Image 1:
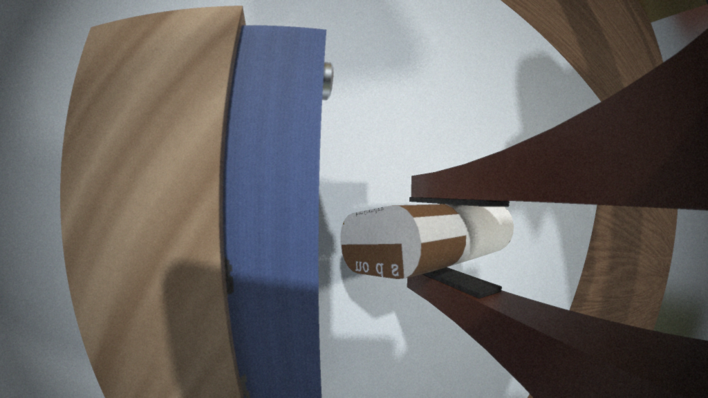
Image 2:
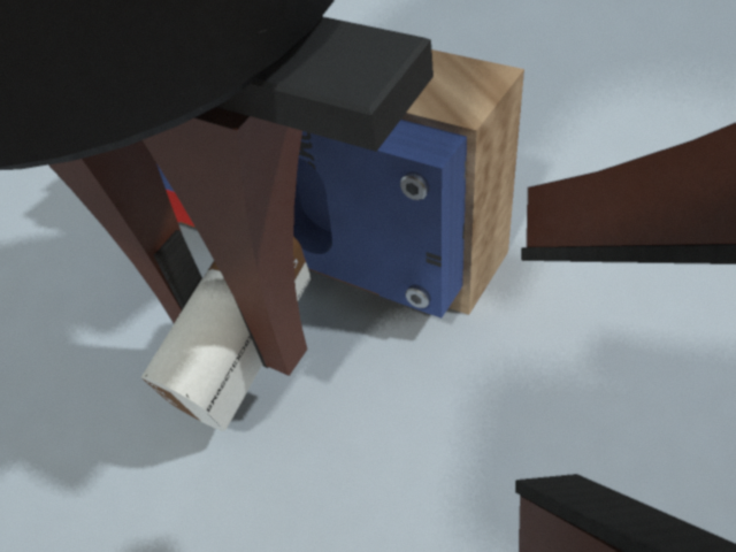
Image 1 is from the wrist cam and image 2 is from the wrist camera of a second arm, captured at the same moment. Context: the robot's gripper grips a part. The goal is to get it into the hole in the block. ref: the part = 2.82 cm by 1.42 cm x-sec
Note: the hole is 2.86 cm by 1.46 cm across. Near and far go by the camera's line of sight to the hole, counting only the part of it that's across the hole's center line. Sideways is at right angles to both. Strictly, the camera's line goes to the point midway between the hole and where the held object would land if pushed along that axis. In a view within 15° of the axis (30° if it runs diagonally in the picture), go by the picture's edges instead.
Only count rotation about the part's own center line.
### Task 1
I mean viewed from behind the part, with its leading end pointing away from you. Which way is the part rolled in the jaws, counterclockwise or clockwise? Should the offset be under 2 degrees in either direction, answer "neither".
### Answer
Clockwise

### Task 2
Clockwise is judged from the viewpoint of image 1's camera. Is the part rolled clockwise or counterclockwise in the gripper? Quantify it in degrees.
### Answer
Counterclockwise, 9.9 degrees
